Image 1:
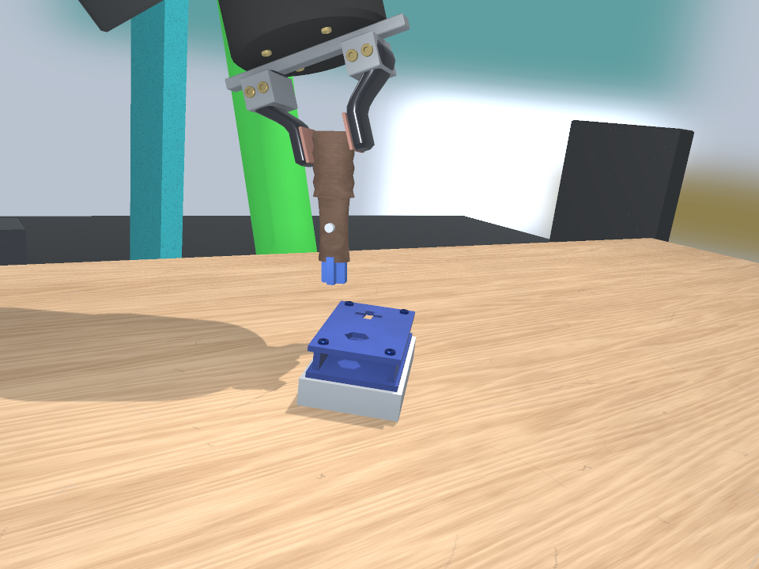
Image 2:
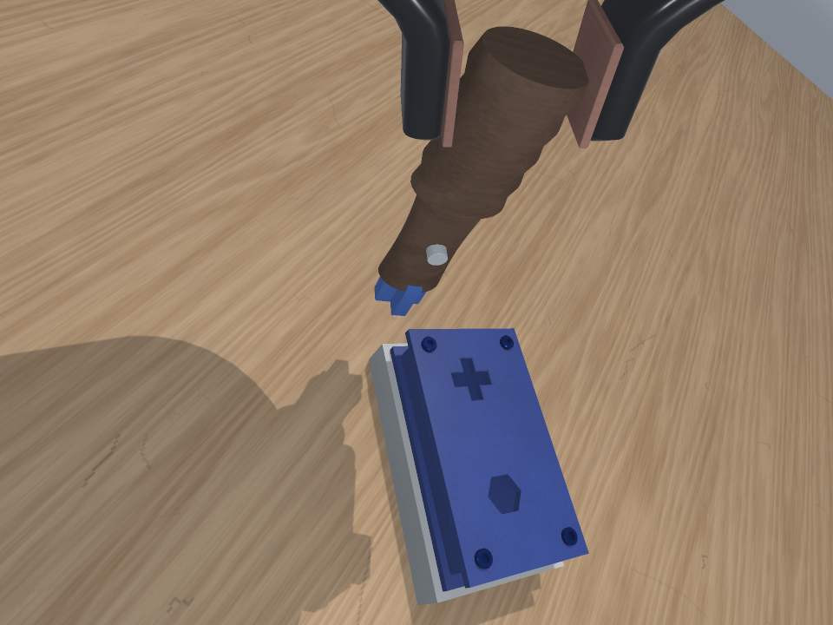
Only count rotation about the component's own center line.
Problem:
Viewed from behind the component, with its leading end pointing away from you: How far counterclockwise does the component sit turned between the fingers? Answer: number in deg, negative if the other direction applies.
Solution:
3
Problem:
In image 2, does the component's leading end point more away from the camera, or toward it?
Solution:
Away
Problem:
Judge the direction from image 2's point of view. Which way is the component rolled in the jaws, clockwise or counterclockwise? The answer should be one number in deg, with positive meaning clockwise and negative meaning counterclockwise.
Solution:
-3
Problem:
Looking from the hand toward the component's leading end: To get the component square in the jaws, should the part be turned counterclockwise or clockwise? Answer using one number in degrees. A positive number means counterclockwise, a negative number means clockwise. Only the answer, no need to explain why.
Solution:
-3
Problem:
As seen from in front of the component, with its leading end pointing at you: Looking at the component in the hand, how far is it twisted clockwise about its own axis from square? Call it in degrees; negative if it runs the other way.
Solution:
3
